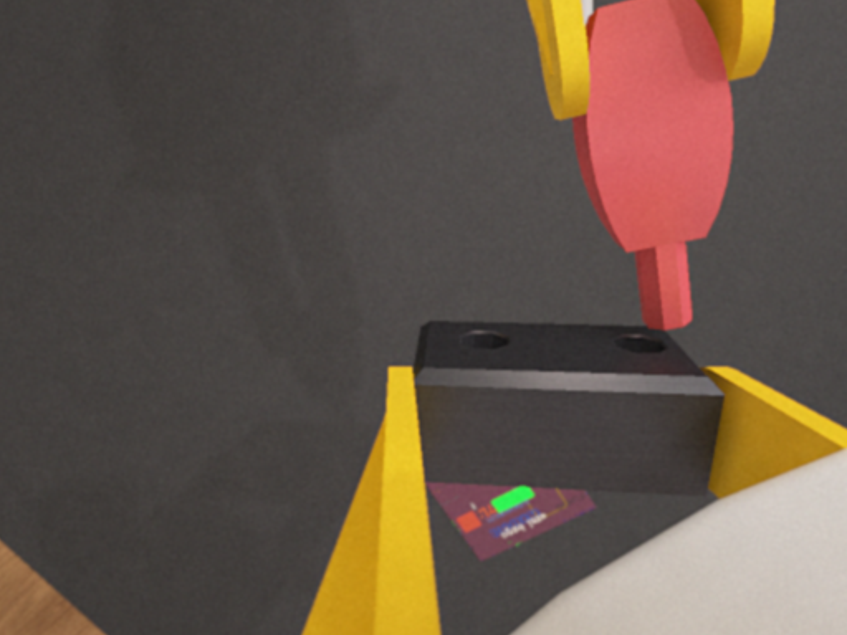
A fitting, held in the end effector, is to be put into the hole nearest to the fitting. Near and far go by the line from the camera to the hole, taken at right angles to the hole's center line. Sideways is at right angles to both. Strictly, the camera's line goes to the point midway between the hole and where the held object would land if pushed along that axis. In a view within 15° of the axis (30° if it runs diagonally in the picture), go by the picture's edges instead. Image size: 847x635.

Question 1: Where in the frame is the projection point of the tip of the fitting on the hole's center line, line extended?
(641, 323)
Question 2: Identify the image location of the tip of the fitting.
(666, 321)
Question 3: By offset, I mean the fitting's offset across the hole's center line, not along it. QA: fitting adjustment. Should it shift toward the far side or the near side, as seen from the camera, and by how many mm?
Near side, 3.2 mm
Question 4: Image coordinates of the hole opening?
(639, 343)
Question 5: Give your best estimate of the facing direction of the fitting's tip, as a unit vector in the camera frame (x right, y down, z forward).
[0.23, 0.93, 0.29]
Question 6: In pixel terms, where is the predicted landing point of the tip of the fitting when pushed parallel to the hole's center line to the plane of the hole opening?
(664, 341)
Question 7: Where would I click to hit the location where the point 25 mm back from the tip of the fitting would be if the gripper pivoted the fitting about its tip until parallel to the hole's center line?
(684, 201)
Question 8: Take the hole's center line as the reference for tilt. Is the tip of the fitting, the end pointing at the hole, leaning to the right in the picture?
Yes
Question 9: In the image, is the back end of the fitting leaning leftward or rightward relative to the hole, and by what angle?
Leftward, 11.9°
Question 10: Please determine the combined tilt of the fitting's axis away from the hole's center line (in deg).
12.4
